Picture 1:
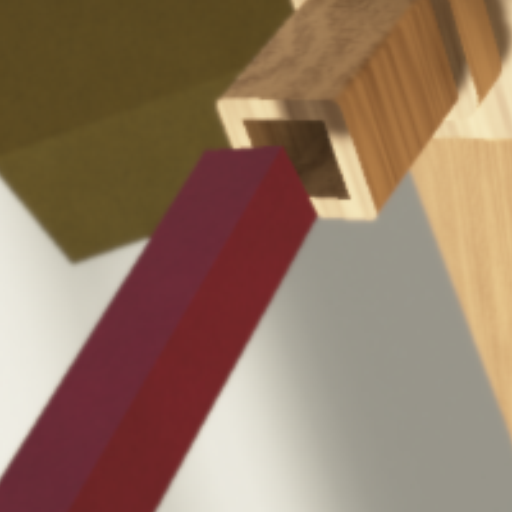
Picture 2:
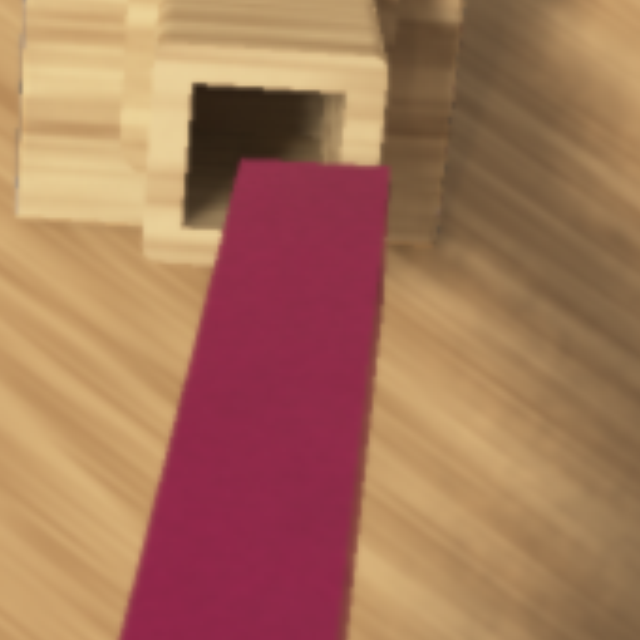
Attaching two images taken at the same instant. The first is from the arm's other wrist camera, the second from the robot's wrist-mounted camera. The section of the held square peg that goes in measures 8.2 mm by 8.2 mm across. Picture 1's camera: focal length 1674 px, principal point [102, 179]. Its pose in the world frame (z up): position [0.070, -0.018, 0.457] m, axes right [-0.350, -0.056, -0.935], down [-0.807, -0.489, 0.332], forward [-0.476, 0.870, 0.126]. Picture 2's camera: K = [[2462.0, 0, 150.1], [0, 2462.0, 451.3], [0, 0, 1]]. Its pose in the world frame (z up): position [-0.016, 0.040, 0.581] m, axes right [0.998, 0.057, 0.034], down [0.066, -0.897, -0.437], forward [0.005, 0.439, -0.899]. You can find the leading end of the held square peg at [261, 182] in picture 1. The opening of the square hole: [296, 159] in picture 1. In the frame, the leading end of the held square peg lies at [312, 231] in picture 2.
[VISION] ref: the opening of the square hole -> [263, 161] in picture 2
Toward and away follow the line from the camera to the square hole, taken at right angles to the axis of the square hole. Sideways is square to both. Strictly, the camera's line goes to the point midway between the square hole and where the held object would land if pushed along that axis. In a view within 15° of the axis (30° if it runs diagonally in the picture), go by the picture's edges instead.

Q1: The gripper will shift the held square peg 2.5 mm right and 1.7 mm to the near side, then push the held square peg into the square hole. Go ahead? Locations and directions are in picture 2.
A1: No. That move goes the wrong way. Swing the held square peg's back end 6.1° right, pivoting on its tip. Roll it 3.2° clockwise, as seen from its back end. Shift the held square peg 2.5 mm left and 1.7 mm to the near side. Then push it straight in.
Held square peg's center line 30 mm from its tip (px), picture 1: [112, 437]
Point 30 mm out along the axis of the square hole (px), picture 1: [130, 371]
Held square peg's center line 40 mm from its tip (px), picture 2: [245, 615]
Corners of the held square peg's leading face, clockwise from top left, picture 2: [241, 158], [390, 166], [383, 302], [238, 294]
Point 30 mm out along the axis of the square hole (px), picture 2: [273, 375]
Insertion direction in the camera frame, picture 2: [0.02, -0.44, 0.90]
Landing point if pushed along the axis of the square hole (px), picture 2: [308, 185]
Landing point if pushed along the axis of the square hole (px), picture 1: [299, 135]
